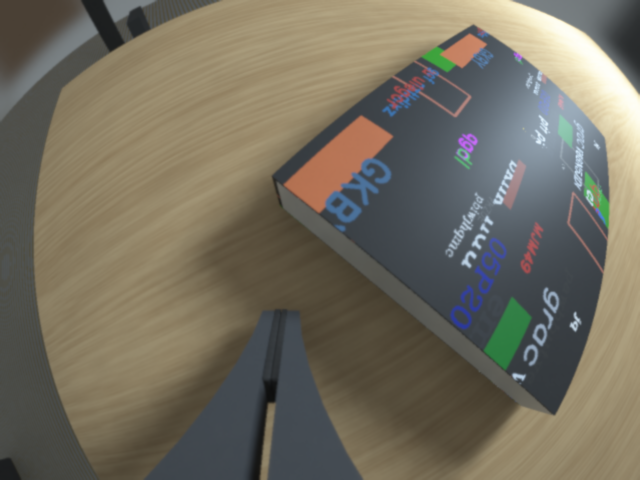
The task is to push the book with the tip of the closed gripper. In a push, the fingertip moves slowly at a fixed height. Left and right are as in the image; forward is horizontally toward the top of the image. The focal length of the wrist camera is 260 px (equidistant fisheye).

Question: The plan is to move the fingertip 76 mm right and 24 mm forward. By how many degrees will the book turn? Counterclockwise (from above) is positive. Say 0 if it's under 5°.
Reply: 9

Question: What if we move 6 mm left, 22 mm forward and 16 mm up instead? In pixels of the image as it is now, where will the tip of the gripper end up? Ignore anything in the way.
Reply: (257, 241)

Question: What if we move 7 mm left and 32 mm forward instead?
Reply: (266, 227)
